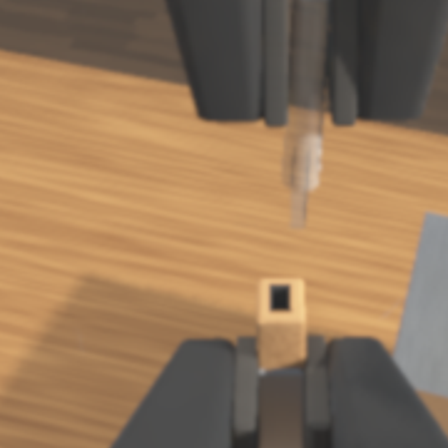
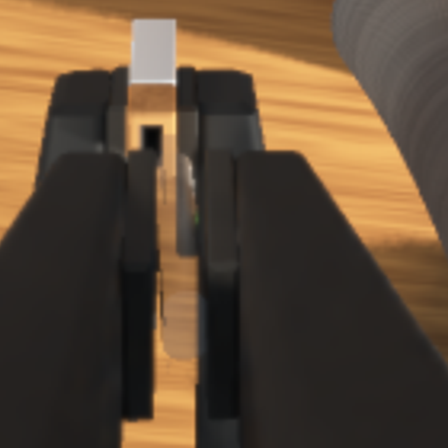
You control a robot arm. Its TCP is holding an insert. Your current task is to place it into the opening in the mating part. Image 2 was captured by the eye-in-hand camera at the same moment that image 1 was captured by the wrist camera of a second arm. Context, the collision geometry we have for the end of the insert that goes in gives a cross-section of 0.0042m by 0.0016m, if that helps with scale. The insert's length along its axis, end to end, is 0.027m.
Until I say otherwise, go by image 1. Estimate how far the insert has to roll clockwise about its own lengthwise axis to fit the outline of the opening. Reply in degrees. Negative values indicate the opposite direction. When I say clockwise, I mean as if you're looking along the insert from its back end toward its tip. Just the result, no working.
0
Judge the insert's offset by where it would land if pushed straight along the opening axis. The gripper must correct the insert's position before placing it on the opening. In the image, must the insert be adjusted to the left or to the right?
To the left
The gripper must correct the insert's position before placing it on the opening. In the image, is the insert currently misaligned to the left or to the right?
To the right
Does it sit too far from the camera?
Yes.
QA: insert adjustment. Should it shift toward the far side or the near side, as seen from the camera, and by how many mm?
Near side, 4 mm
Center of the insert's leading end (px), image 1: (297, 218)
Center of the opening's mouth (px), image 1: (280, 297)
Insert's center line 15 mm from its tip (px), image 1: (305, 95)
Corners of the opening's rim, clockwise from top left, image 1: (271, 285), (289, 285), (289, 310), (271, 310)
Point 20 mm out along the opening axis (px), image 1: (278, 134)
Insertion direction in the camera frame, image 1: [0.00, 0.88, 0.48]
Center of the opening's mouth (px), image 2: (151, 146)
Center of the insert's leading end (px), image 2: (168, 151)
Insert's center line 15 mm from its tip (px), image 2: (177, 241)
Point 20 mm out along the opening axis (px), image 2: (147, 258)
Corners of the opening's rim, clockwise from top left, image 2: (141, 127), (160, 126), (161, 165), (142, 165)
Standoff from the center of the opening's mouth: 8 mm
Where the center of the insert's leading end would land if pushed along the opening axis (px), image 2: (169, 113)
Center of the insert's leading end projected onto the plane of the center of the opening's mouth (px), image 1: (297, 277)
